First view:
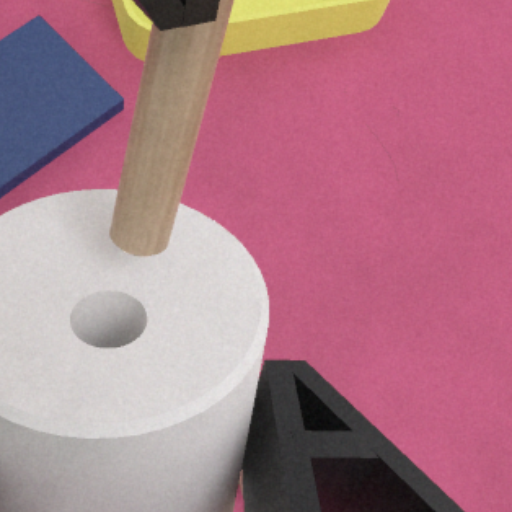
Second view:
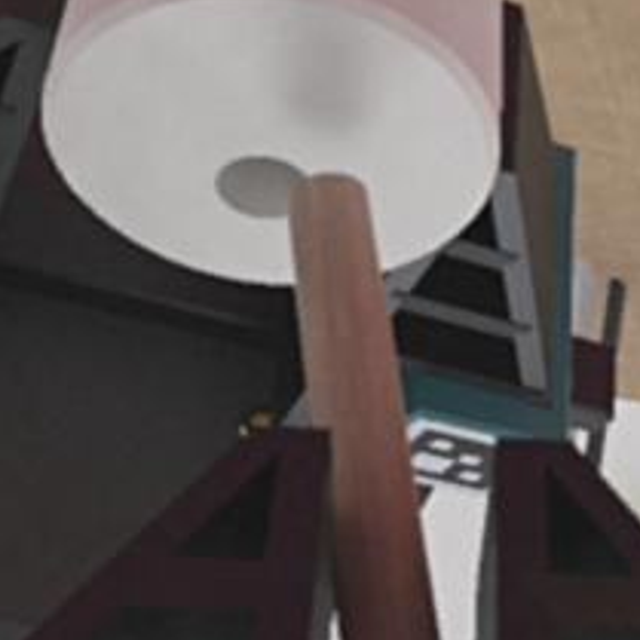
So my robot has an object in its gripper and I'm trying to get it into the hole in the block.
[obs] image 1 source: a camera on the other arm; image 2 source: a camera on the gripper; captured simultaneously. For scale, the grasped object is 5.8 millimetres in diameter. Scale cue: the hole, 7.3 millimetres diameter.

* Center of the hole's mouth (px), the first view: [108, 318]
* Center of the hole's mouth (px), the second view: [264, 188]
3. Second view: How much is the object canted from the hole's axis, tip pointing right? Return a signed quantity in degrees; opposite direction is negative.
-11
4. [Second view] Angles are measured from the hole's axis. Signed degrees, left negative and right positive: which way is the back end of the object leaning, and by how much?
+11°
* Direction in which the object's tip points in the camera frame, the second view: [-0.17, -0.77, 0.62]
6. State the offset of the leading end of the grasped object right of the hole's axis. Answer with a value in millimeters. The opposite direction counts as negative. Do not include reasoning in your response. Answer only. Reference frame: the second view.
4
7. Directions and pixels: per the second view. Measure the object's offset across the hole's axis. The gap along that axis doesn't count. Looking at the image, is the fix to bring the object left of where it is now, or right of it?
The fix is to bring it left.
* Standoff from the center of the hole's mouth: 4 mm
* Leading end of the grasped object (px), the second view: [326, 192]
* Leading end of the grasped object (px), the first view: [137, 242]
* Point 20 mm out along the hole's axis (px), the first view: [105, 144]
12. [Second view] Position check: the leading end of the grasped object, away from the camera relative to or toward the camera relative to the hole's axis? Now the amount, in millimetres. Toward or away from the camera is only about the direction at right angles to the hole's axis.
5 mm toward
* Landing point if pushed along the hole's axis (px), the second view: [330, 149]
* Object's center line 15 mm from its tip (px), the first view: [170, 105]
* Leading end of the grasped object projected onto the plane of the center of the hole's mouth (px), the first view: [137, 271]
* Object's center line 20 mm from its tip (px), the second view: [360, 436]
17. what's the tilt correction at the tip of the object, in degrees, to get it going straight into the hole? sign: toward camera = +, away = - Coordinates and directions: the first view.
-4°
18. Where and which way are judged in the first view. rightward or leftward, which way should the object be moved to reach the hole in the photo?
leftward
